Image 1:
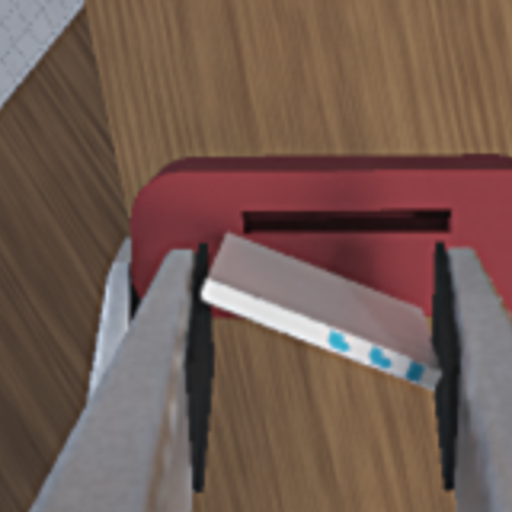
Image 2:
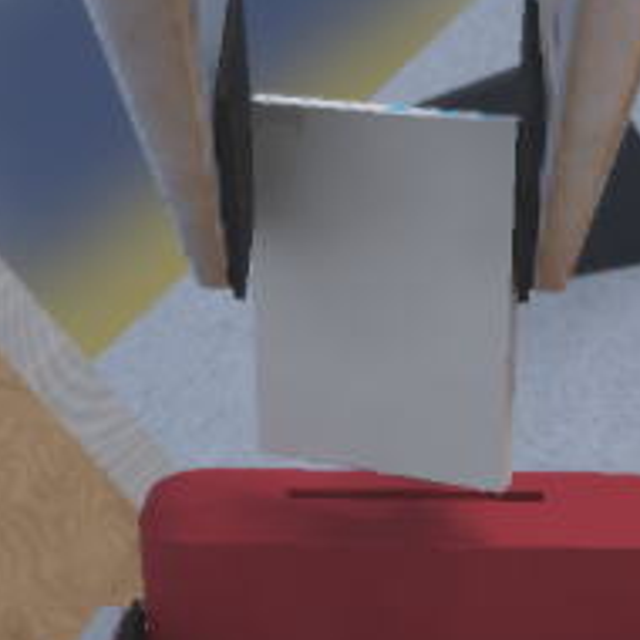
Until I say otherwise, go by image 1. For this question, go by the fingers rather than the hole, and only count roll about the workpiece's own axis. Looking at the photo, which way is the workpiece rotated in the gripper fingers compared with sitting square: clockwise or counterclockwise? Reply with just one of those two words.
clockwise

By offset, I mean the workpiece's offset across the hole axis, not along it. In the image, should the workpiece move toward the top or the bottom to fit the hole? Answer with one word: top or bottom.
top

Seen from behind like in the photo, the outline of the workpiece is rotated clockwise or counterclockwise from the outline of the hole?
clockwise

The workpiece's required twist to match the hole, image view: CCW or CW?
CCW

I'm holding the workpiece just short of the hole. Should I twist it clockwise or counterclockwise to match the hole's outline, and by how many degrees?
Counterclockwise, 22 degrees.

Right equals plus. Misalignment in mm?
-3 mm

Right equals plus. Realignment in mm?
3 mm

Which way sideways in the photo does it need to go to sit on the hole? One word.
right
